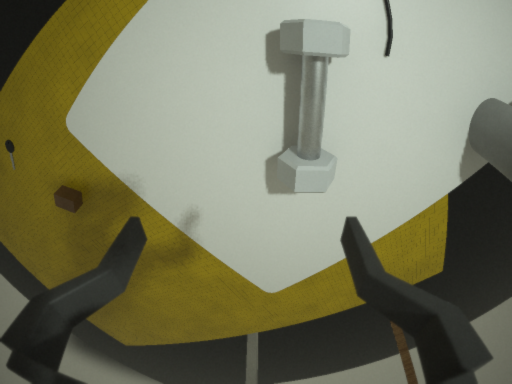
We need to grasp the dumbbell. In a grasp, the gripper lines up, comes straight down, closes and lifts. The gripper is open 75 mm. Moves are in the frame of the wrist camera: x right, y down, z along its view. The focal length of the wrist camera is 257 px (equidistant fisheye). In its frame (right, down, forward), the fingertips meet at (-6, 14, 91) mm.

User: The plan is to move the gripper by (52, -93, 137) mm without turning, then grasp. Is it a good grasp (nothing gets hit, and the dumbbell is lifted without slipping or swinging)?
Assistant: Yes.

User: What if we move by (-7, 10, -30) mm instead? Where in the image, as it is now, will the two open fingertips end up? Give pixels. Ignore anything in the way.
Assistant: (84, 273) and (352, 284)

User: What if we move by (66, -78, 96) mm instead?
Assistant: (286, 108) and (376, 112)
